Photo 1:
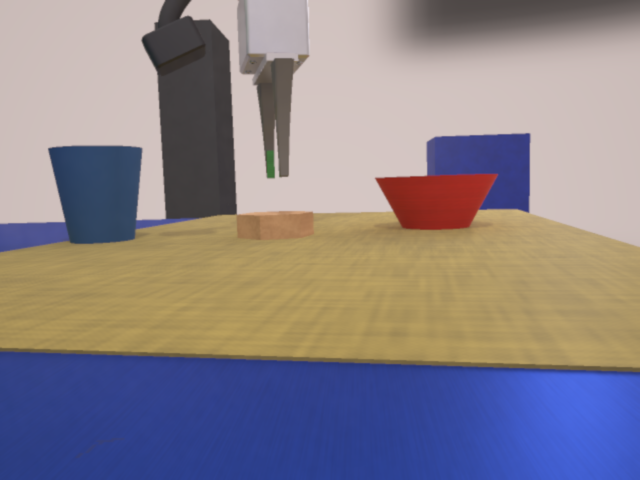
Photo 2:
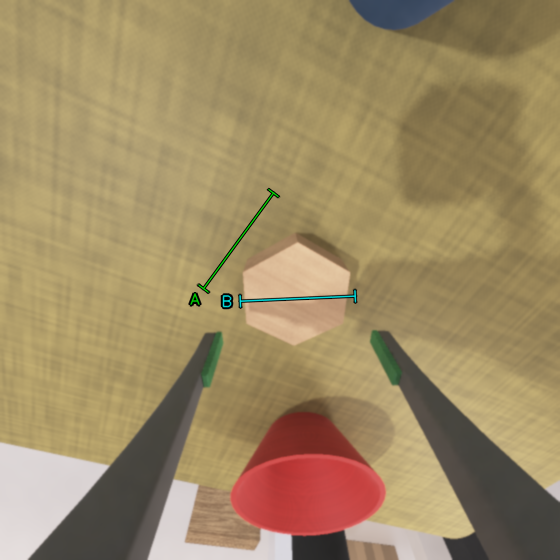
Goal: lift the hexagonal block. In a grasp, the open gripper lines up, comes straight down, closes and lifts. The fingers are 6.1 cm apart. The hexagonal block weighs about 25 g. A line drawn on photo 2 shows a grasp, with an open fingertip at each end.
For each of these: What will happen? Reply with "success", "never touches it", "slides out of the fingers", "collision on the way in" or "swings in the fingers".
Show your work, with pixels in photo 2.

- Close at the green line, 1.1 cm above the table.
Open fingertips: (203, 288) and (273, 193)
Way in: clear.
Between the pads: nothing. They close 0.7 cm to the side of it.
Answer: never touches it
